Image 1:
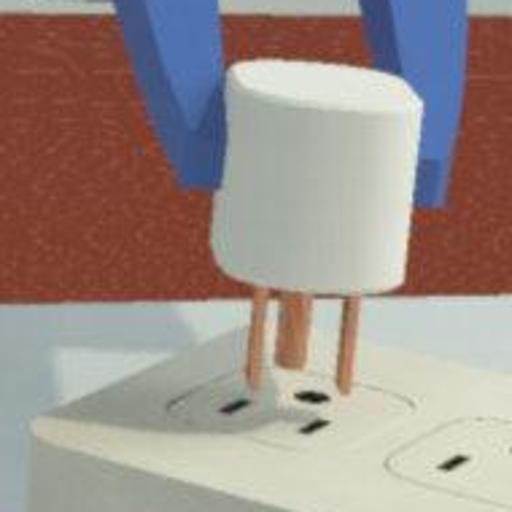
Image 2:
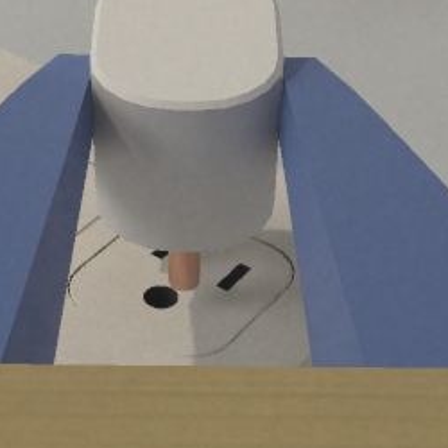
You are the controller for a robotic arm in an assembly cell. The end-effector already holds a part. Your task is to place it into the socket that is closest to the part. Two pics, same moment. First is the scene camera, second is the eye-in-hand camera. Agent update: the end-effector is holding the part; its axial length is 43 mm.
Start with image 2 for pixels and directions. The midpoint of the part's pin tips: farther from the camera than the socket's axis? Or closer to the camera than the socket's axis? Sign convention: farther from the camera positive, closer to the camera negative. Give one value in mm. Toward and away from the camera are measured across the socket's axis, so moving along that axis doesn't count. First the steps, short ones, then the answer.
Image 2: leading end at (184, 256), socket at (182, 277)
Image 1: leading end at (293, 377), socket at (292, 407)
Let g be the gap along the axis, d the offset away from image 2's camera, and s the offset to the right in image 2
s ≈ 0.1 mm
In image 2 it looks 3.3 mm out along the axis: 0.76 g + 0.64 d = 3.3
In image 1 it looks 4.2 mm out along the axis: 0.95 g - 0.32 d - 0.03 s = 4.2
Solving: g = 4.4 mm, d = -0.1 mm
=> -0.1
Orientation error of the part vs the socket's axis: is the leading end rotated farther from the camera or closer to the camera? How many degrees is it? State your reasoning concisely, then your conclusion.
If it were straight, the part would be seen about 51° from end-on
It's seen about 47° from end-on
Its upper end leans 51 - 47 = 4° closer to the camera, so its leading end points farther from the camera
=> 4° farther
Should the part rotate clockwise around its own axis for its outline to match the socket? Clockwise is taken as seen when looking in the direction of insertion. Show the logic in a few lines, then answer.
Across its leading end, its midline runs from (139, 256) to (230, 257)
Matched to the socket, that would run from (147, 238) to (222, 274)
So it's rolled about 35° counterclockwise
=> Yes
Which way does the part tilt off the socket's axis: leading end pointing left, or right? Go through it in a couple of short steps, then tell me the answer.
Leading end at (184, 256)
30 mm back along its center line: (186, 101)
If it were straight, that would be at (193, 94)
The difference has a component of 6.5 px left
At about 6.98 px/mm, that's 6.5 / 6.98 = 0.9 mm
Its upper end leans asin(0.9 / 30) = 2° that way, so its leading end points right
=> Right
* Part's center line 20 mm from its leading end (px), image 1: (307, 240)
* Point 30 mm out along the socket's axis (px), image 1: (307, 204)
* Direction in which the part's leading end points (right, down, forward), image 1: [-0.08, 0.97, 0.21]
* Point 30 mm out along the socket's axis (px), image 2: (191, 119)
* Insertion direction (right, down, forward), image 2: [-0.05, 0.82, 0.57]
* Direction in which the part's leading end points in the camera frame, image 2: [-0.02, 0.79, 0.62]
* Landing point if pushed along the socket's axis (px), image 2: (183, 278)
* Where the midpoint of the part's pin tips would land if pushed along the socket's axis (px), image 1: (291, 407)
